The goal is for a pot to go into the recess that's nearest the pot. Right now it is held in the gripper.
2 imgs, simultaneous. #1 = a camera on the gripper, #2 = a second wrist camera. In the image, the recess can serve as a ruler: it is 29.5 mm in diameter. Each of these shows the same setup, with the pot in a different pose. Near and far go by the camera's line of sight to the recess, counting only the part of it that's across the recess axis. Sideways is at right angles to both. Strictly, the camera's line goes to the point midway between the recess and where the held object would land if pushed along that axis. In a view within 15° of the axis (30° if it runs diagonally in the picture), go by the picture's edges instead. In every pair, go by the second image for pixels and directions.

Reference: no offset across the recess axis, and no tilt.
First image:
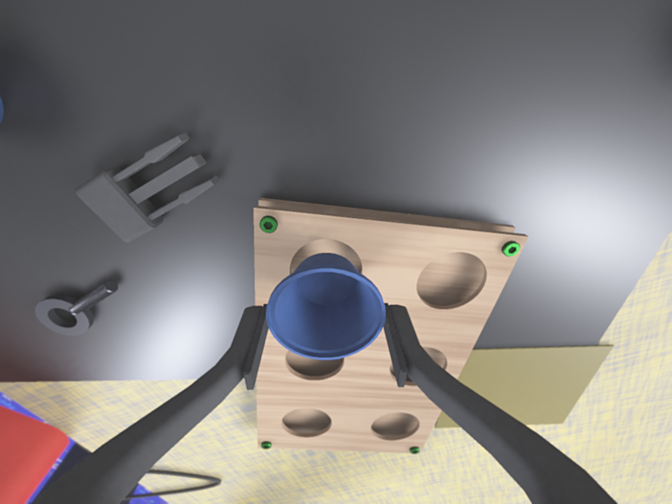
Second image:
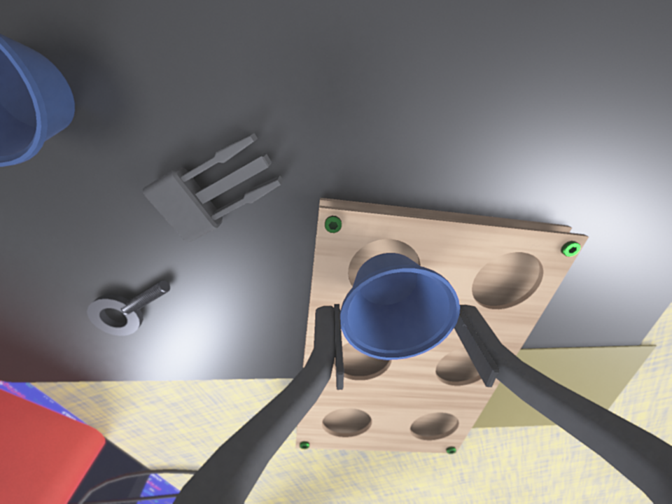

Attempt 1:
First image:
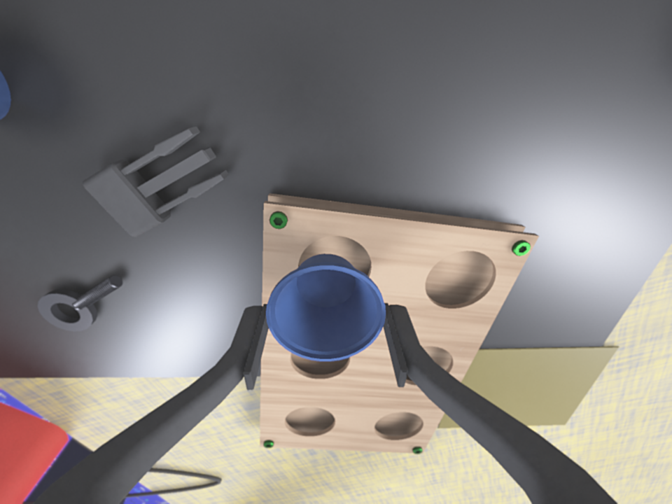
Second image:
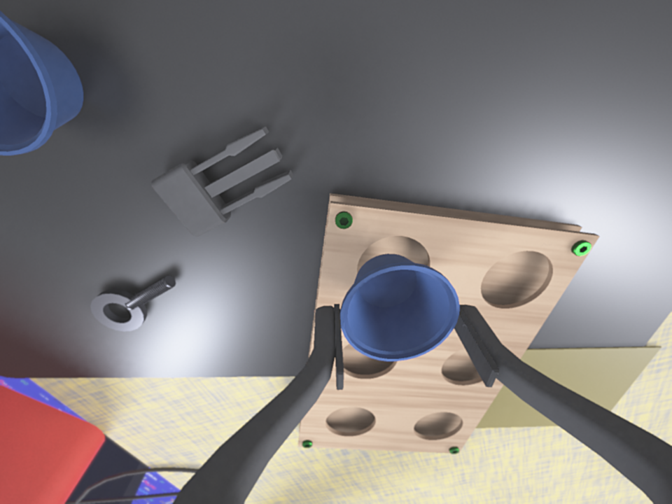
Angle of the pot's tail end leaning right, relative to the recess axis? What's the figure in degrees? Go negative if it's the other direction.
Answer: 1.1

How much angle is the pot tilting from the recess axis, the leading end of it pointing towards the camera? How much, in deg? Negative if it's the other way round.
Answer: -2.8
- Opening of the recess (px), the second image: [393, 268]

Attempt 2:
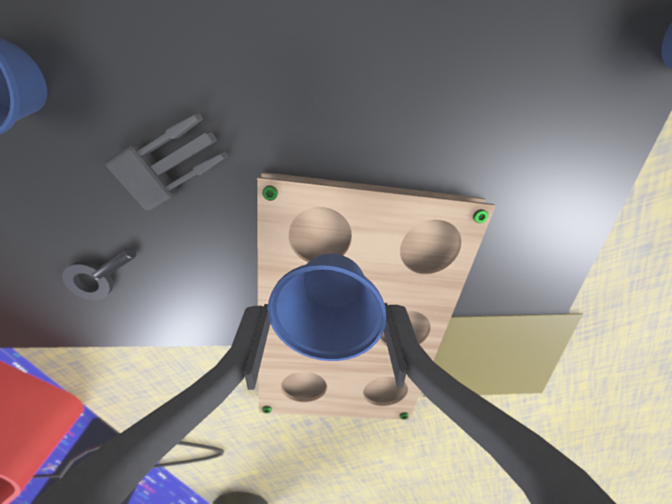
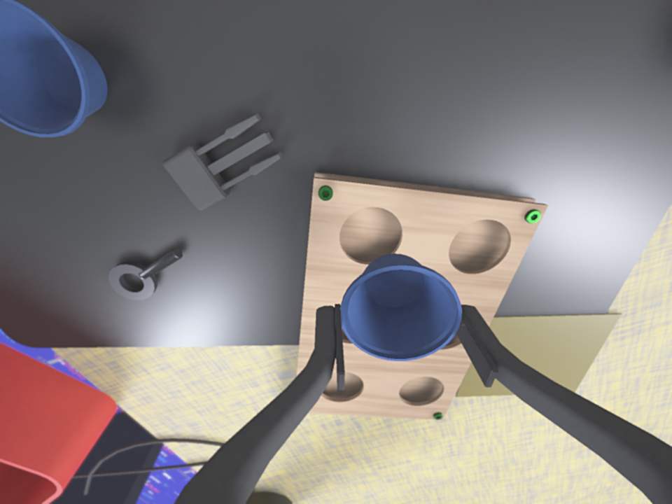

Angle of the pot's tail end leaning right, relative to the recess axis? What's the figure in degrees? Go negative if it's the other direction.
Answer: -6.2

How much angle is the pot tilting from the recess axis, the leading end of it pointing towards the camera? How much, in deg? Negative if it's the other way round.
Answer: -4.3
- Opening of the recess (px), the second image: [371, 237]

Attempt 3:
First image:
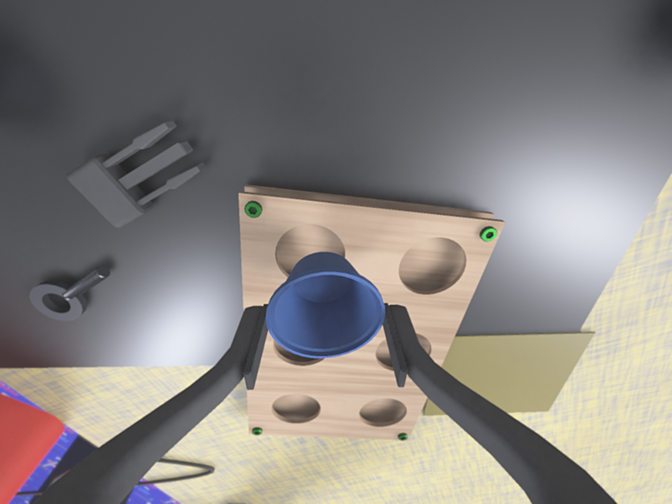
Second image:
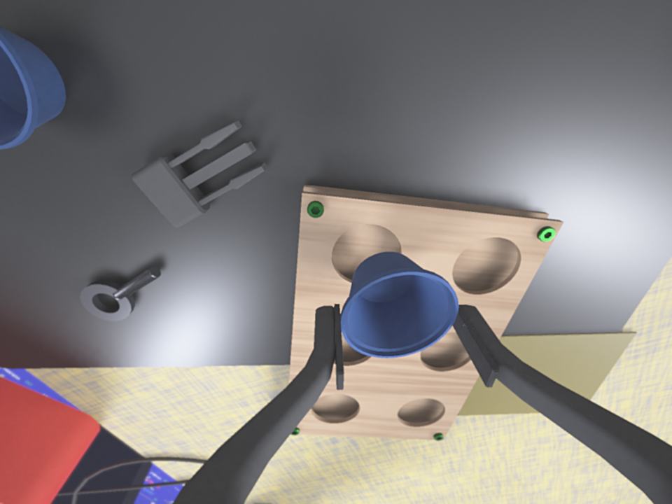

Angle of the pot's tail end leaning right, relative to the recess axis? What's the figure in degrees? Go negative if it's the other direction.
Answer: 2.3

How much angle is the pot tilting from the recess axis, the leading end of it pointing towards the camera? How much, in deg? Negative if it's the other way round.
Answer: 4.4
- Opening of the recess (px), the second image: [366, 256]

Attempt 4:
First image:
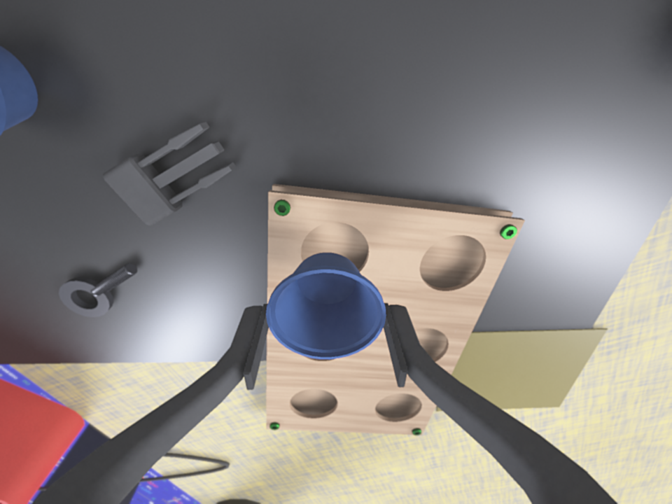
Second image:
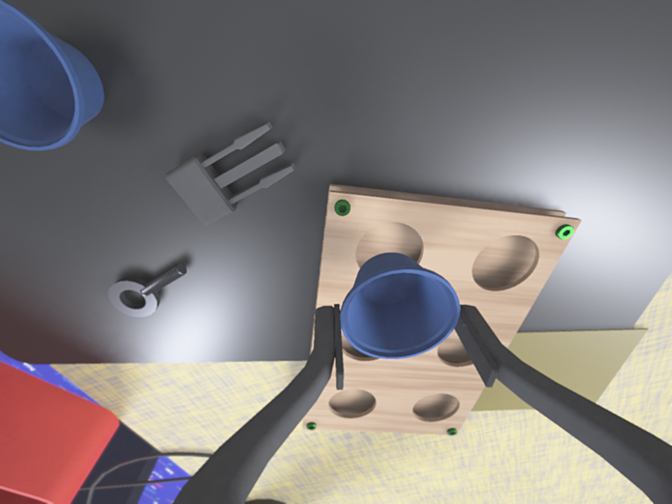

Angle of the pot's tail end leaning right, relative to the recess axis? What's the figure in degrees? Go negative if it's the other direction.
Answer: -1.2

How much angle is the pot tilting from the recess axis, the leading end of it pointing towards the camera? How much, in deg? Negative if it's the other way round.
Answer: 0.7
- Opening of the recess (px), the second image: [389, 253]

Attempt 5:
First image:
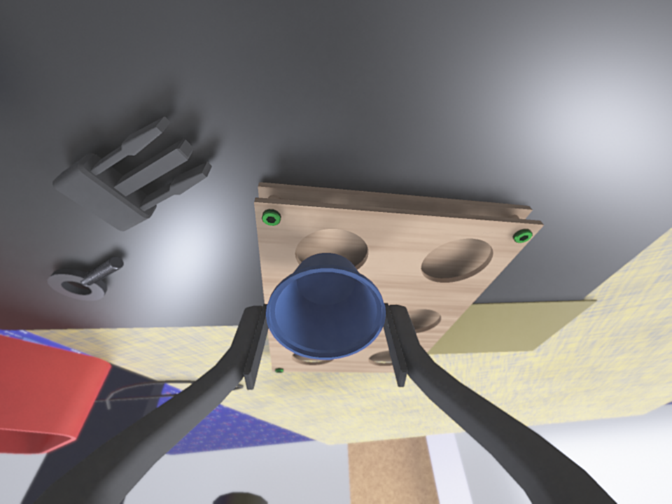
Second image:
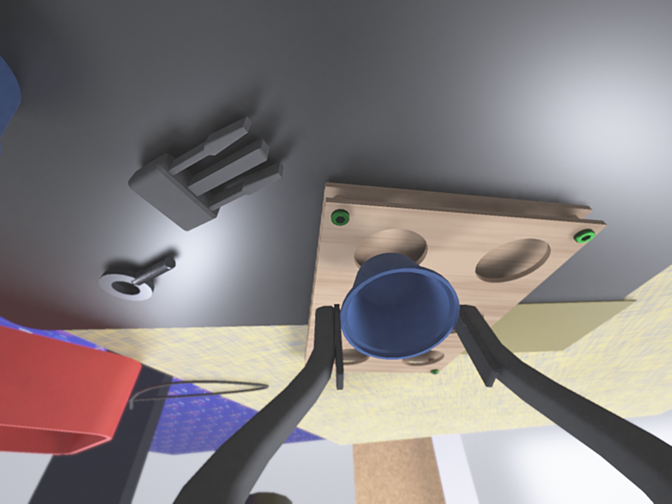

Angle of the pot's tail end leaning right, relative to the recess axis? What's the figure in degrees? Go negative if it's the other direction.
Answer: 4.8

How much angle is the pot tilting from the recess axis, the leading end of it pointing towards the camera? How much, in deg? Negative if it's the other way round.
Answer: -18.8
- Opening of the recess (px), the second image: [390, 255]
